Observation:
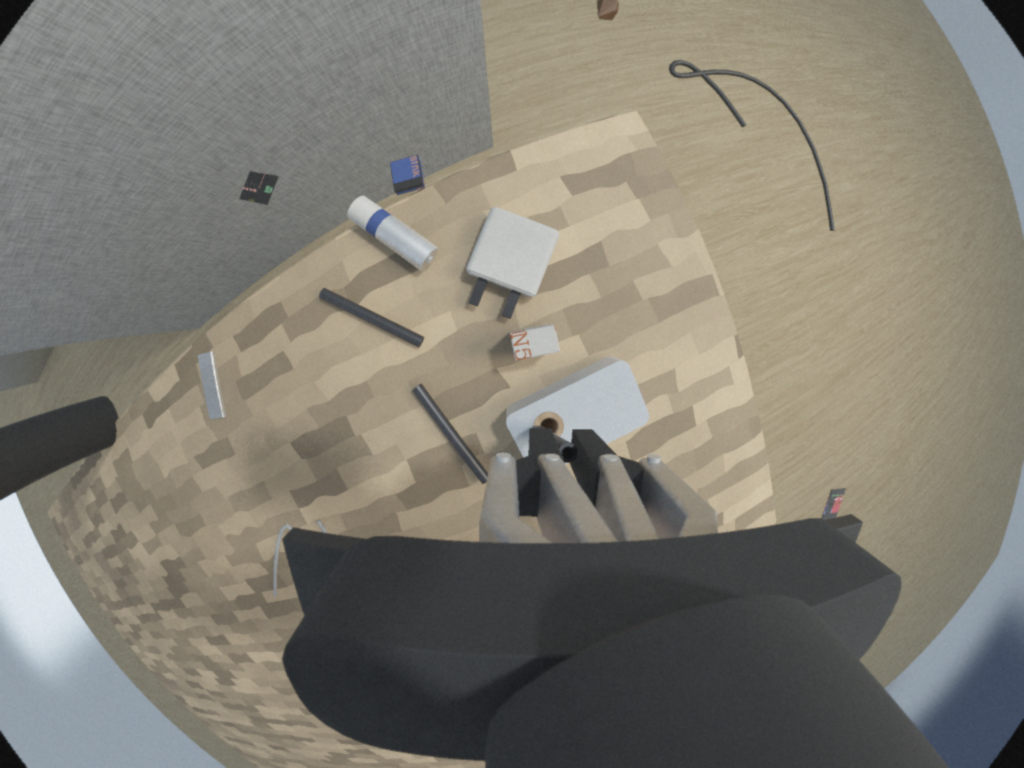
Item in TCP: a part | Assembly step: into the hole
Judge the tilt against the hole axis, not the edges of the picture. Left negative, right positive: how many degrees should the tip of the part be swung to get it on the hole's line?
7°
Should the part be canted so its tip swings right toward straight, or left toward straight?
Right
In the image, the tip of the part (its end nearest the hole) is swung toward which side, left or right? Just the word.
left
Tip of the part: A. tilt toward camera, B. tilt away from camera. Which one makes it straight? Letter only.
A
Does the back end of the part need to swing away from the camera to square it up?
Yes
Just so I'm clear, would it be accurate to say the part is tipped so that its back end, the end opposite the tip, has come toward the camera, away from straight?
Yes
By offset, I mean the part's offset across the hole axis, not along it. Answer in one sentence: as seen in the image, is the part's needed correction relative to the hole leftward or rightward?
Its needed correction is rightward.
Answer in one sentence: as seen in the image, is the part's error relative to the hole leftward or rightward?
Its error is leftward.
